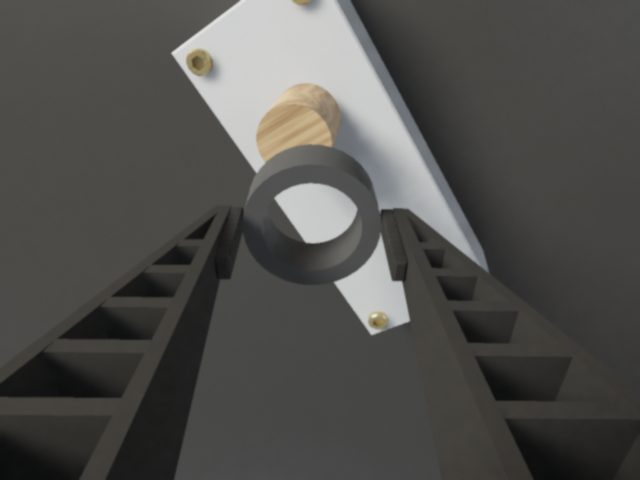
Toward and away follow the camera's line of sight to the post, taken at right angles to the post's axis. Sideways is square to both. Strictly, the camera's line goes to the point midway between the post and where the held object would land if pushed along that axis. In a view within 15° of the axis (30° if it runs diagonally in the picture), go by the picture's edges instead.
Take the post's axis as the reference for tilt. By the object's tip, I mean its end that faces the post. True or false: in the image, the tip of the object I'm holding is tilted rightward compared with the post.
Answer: False
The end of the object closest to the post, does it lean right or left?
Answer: It leans left.
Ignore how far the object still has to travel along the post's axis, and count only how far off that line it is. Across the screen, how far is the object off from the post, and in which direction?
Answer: 9.1 mm to the right
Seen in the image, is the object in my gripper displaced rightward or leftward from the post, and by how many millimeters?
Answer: Rightward, 9.1 mm
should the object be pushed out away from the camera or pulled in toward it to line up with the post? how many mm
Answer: pulled in toward the camera, 6.7 mm
